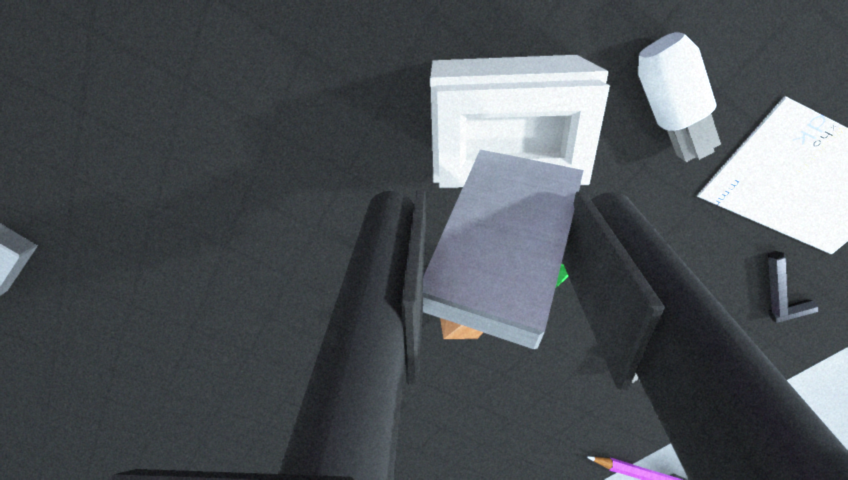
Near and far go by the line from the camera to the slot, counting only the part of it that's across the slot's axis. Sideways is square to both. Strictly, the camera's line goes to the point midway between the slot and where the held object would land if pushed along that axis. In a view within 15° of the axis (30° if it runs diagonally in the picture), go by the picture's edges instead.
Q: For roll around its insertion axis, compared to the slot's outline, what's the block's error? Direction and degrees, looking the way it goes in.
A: Clockwise 1.6°
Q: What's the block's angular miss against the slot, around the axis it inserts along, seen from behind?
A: 1.6 degrees clockwise
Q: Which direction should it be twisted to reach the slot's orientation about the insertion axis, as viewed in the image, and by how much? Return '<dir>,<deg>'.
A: counterclockwise,1.6
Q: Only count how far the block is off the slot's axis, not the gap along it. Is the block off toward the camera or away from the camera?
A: away from the camera
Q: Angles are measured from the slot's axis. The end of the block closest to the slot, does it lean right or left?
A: It leans right.
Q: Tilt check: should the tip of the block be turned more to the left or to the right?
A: left
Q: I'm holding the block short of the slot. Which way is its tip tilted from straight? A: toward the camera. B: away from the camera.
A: A
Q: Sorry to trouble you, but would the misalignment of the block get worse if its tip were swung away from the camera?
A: No
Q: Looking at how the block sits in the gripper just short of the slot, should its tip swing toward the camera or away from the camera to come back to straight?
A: Its tip should swing 11.5° away from the camera.
